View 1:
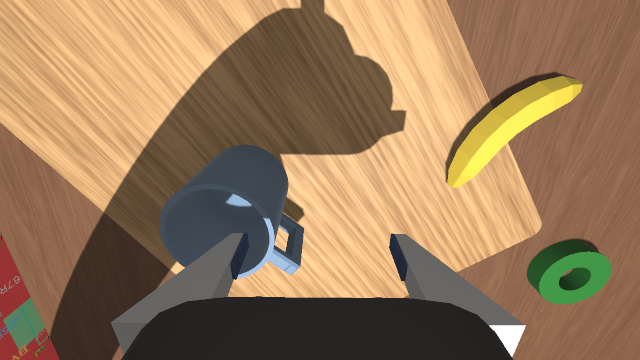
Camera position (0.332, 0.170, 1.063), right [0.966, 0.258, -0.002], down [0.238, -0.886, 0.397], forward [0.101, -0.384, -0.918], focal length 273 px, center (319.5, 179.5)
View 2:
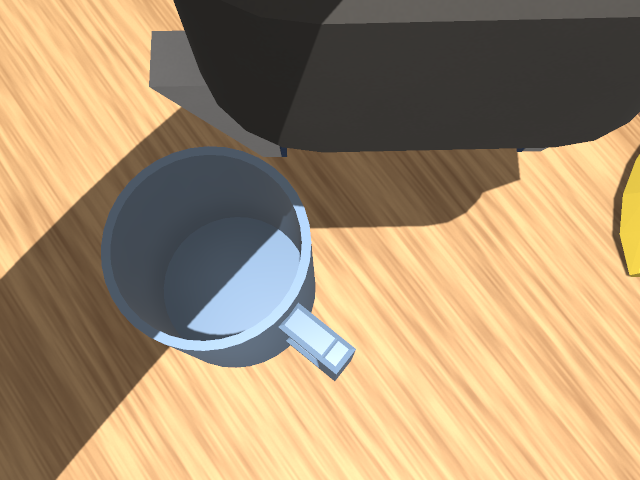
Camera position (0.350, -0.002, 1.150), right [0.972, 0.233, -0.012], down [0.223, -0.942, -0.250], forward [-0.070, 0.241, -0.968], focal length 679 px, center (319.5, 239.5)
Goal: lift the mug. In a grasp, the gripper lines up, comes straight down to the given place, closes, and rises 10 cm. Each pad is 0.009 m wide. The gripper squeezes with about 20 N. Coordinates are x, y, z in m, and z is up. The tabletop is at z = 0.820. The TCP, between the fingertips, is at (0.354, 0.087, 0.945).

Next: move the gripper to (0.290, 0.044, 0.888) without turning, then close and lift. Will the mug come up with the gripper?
No

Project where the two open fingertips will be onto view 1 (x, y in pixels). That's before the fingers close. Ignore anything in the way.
(173, 221) and (272, 222)
